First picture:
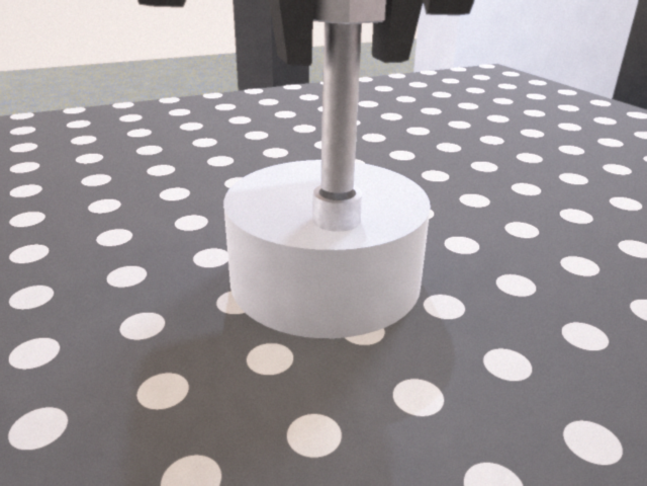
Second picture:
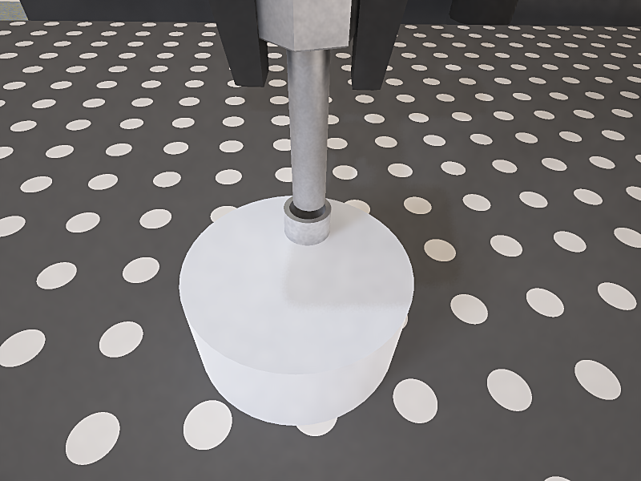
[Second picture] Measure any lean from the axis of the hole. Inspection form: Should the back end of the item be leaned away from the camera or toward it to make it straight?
The back end should be leaned 2.0° away from the camera.
